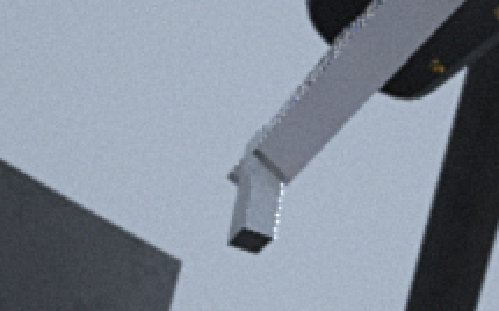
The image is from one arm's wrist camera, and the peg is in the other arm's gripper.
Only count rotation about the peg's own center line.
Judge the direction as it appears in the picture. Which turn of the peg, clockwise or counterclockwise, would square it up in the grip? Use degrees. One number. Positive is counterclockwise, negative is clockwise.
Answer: -2.1
